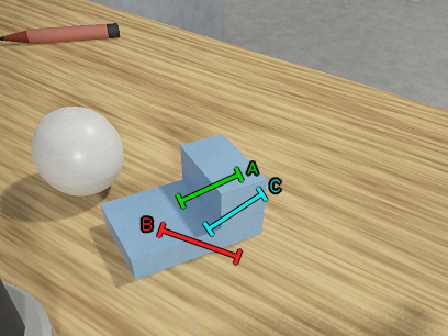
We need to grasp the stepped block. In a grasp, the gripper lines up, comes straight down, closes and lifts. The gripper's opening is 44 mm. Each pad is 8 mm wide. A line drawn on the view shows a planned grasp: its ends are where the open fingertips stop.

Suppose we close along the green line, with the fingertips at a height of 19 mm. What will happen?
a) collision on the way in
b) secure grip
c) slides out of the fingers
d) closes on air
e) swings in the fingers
b
